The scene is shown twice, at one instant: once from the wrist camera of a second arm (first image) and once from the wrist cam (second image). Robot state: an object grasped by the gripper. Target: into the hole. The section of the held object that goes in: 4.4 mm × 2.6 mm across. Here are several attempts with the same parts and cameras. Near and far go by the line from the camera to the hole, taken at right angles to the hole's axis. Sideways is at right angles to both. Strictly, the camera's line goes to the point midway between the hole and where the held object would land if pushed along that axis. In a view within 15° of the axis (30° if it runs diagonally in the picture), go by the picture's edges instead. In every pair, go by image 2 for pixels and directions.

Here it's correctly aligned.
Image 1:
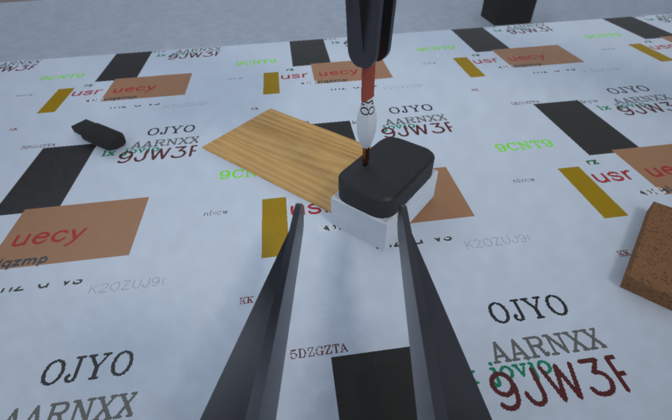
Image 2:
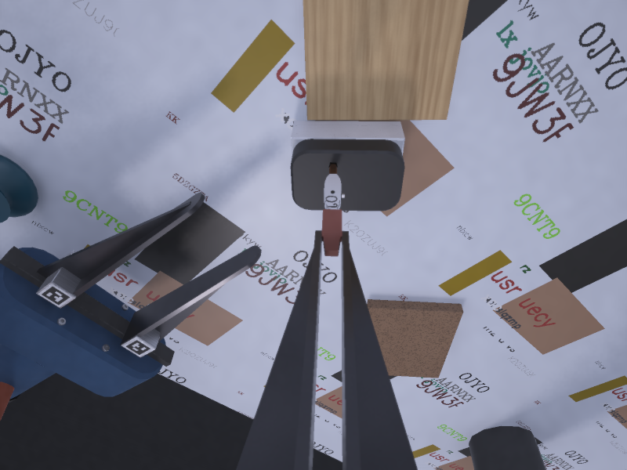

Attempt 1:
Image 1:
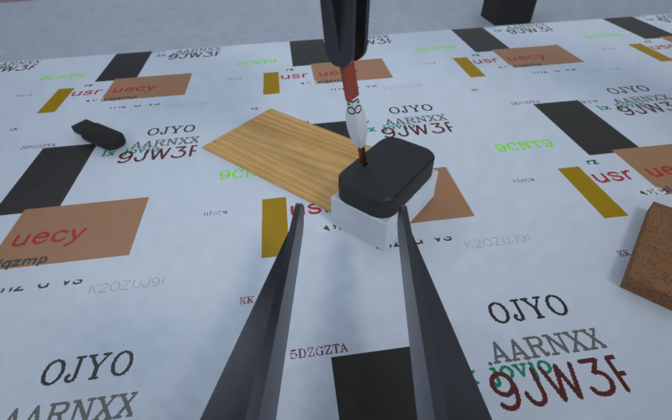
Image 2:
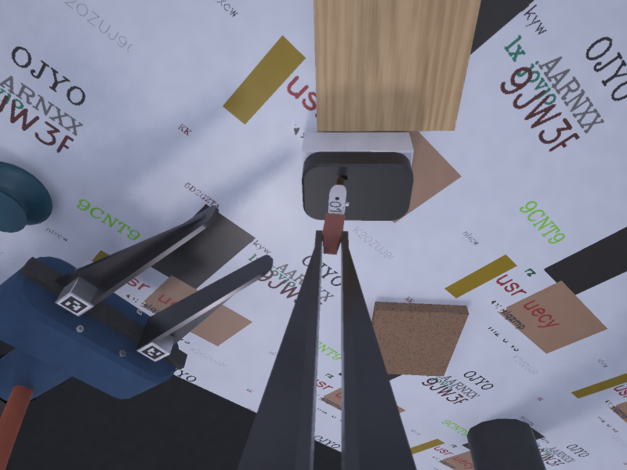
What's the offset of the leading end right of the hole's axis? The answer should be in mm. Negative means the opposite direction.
-2

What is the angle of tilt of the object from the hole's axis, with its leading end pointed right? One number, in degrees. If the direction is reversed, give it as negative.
3.5

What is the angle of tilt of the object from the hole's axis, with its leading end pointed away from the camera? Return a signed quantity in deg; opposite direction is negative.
8.9

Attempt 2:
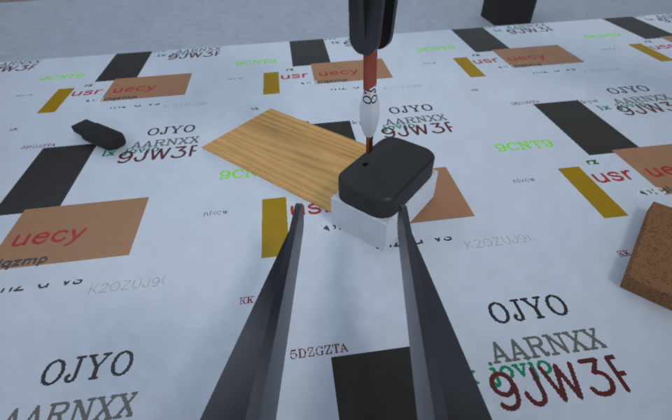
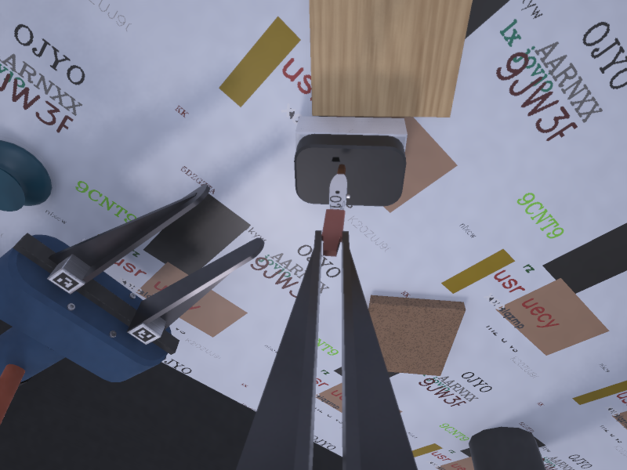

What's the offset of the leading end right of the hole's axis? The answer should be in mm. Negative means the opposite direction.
4

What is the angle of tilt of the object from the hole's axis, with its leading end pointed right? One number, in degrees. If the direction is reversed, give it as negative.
2.4

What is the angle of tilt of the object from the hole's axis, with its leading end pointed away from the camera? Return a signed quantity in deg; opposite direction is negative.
-0.1

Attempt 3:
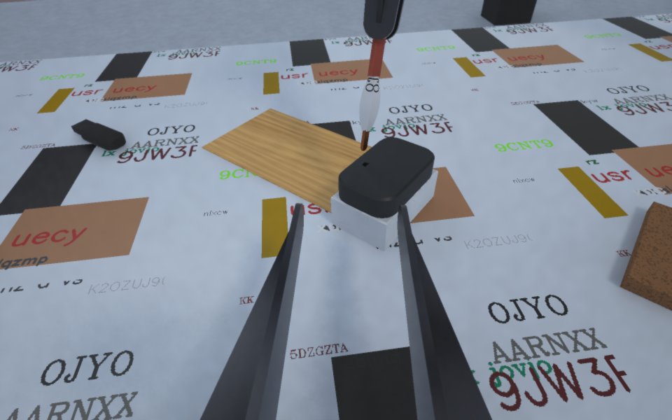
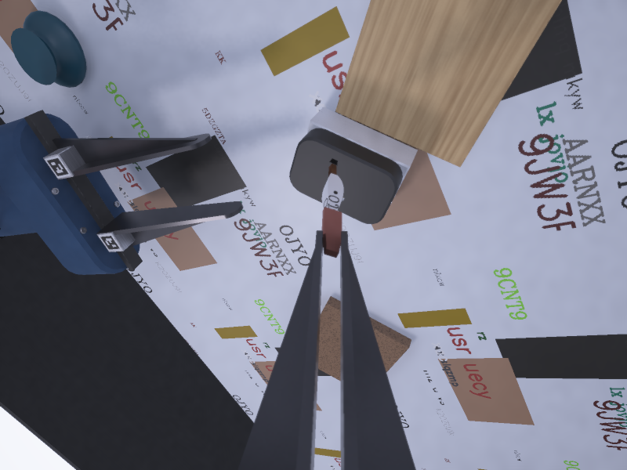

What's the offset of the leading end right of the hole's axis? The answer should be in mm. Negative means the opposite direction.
1

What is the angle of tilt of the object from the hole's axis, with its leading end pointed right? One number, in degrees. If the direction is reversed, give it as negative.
-16.9
